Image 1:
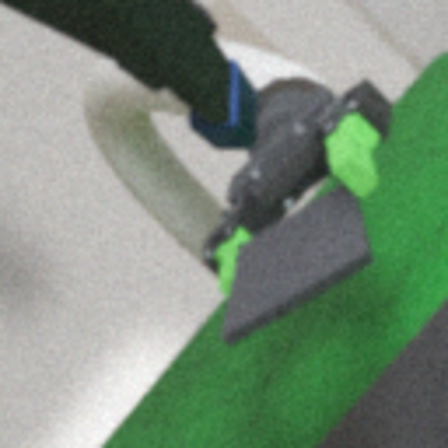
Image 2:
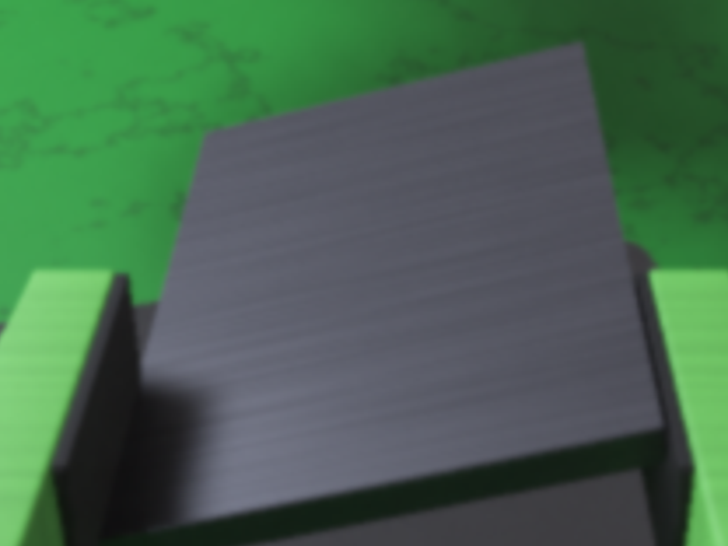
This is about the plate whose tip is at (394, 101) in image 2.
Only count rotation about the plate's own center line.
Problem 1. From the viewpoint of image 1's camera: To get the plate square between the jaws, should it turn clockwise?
no
